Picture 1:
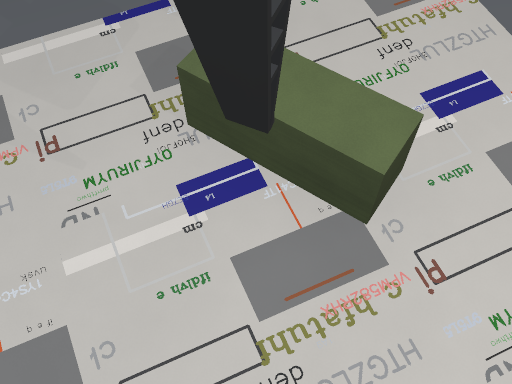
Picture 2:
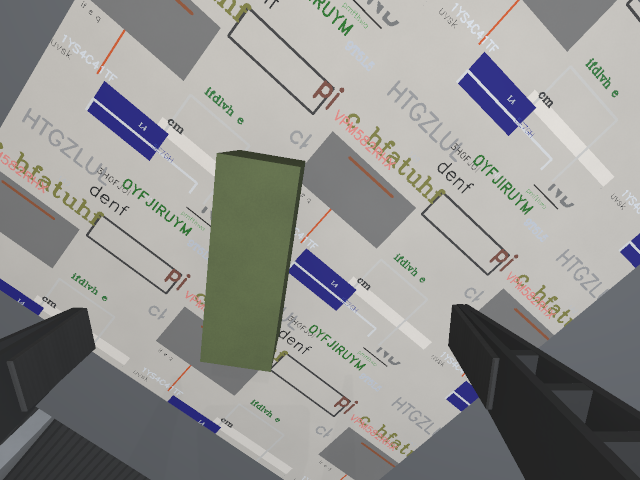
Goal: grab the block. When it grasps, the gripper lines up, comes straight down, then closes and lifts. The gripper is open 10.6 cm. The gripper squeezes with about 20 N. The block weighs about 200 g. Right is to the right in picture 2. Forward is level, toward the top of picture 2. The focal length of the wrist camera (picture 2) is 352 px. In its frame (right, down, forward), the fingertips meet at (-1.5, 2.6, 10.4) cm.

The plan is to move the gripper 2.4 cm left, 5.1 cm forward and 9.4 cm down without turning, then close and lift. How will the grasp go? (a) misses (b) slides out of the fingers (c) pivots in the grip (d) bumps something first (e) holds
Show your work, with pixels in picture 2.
Open fingertips: (143, 145) and (349, 141)
Their height above the table: 3.1 cm
Way in: clear.
The fingers overlap it by 1.7 cm from their tips.
They meet a corner or a slope.
That's too steep for friction to hold.
Answer: b

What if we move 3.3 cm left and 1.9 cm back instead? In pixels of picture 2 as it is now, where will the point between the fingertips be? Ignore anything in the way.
(165, 381)

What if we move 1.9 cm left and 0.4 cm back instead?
(206, 338)
